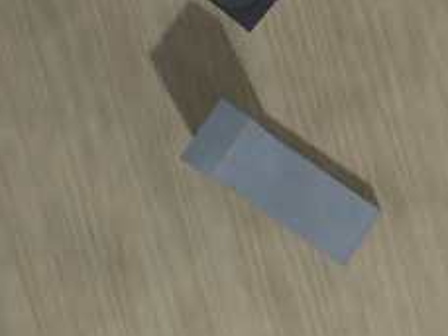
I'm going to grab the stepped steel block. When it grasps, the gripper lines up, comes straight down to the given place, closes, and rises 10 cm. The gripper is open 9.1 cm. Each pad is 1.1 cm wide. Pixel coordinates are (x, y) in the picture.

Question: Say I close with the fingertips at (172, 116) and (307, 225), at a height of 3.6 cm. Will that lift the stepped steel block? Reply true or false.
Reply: true
